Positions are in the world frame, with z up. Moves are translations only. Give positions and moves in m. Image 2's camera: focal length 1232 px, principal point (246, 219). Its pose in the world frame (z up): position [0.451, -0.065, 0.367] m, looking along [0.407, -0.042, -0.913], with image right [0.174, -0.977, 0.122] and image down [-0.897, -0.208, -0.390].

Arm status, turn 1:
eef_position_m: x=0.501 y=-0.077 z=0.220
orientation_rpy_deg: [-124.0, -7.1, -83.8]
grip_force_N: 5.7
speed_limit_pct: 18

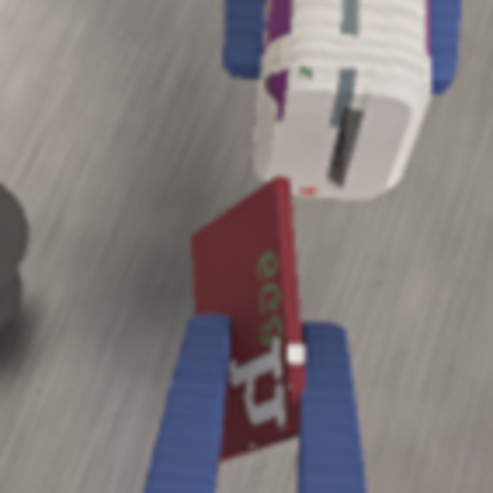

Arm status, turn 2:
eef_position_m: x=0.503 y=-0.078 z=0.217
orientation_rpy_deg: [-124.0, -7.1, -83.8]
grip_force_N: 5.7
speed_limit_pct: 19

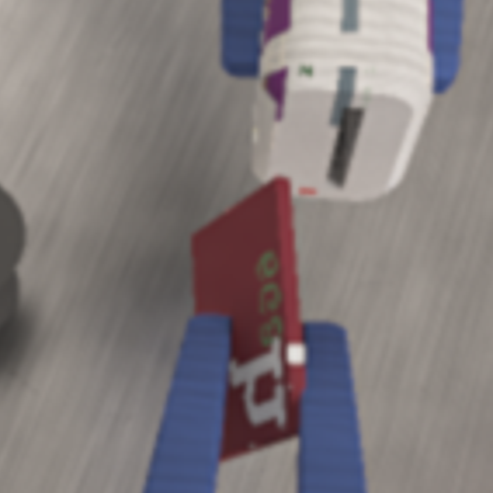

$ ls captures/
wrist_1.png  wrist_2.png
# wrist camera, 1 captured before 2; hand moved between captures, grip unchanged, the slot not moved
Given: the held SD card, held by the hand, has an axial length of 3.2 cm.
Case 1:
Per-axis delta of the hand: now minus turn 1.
x=0.002 y=-0.001 z=-0.003
